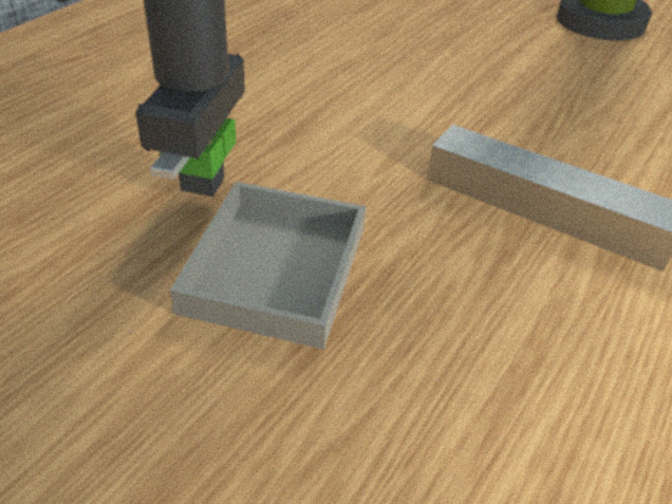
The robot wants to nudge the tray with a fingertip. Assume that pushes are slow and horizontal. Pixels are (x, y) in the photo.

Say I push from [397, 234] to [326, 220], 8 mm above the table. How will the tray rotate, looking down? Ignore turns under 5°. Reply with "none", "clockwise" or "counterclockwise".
counterclockwise
